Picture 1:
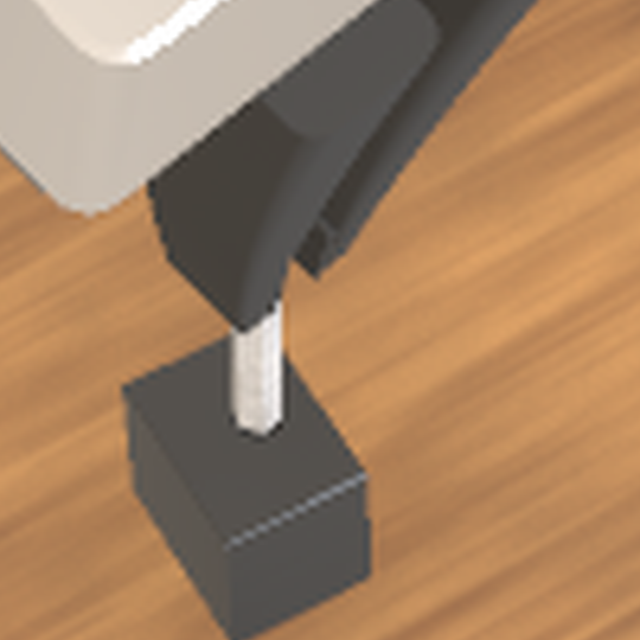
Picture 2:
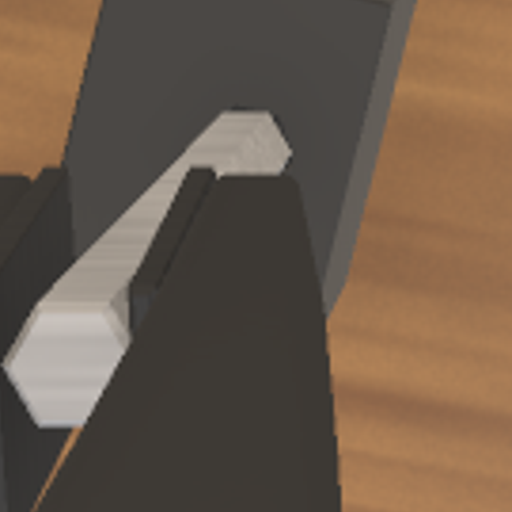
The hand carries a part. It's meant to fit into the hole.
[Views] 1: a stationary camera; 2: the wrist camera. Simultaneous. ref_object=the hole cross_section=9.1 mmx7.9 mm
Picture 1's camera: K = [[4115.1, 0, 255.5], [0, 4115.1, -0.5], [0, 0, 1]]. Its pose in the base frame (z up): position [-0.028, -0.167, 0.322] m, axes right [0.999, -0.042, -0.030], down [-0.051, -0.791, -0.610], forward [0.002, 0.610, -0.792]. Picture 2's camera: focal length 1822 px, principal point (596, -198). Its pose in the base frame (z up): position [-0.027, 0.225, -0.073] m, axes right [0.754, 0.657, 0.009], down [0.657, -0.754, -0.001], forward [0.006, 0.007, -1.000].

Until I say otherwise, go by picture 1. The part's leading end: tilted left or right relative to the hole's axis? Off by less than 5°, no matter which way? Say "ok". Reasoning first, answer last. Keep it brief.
Leading end at (258, 413)
20 mm back along its center line: (257, 345)
If it were straight, that would be at (254, 345)
The difference has a component of 2.8 px right
At about 6.43 px/mm, that's 2.8 / 6.43 = 0.4 mm
Its back end leans asin(0.4 / 20) = 1° that way, so its leading end points left
Answer: ok
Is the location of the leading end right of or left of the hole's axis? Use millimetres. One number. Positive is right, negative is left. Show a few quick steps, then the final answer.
Leading end at (258, 413), hole at (258, 415)
Gap along the axis ≈ 0.2 mm
Pushed straight in, it lands at (258, 414)
Its miss has a component of 0.3 px right
Scale that way ≈ 6.27 px/mm
Offset = 0.3 / 6.27 = 0.0 mm
Answer: 0.0
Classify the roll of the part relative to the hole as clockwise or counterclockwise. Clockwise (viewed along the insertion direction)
counterclockwise
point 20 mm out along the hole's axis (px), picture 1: (254, 347)
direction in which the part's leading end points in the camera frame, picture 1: [0.01, 0.61, 0.79]
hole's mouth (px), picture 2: (245, 152)
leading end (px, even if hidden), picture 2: (246, 151)
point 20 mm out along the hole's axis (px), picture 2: (198, 200)
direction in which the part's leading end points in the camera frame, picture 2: [-0.02, -0.01, 1.00]
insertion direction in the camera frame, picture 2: [-0.01, 0.00, 1.00]
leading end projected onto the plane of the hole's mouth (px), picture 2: (247, 150)
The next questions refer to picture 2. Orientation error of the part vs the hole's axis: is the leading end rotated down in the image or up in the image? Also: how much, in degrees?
up, 1°
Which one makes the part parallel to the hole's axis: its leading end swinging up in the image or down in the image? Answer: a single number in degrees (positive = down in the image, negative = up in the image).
1
